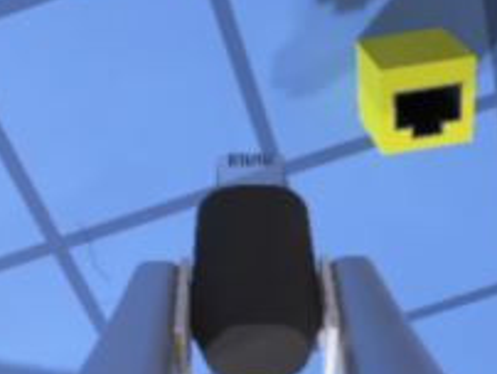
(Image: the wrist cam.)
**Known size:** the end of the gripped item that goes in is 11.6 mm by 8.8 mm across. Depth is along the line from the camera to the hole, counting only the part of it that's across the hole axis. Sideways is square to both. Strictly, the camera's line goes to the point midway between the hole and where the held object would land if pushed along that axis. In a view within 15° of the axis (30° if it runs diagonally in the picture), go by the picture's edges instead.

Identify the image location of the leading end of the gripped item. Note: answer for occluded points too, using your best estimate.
(250, 168)
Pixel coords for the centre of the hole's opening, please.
(427, 107)
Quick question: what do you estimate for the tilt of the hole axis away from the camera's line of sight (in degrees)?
30
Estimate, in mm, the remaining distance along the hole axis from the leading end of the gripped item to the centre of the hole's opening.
2.1 mm
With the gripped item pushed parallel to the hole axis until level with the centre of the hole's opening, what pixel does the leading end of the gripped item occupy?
(249, 163)
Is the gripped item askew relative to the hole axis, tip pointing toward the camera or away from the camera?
Toward
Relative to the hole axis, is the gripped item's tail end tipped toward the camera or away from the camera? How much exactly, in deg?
3 deg away
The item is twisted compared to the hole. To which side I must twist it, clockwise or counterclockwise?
Counterclockwise
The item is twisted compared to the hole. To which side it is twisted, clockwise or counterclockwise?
Clockwise
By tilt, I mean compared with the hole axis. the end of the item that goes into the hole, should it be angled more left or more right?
left
